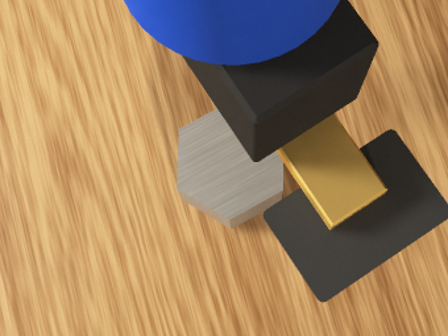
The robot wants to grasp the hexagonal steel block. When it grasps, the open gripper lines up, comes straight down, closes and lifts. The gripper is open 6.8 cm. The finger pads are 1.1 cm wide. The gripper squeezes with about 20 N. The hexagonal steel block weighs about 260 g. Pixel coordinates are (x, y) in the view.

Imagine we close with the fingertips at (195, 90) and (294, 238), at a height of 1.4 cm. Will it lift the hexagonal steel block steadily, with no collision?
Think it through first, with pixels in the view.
Way in: clear.
The fingers overlap it by 1.2 cm from their tips.
Width at the pads: 3.8 cm
Once gripped, the pads press on it head-on.
Weight: about 260 g
Center of mass: (231, 166), 0.5 cm horizontally from the middle of where it's gripped
The pads can hold that.
Answer: Yes.
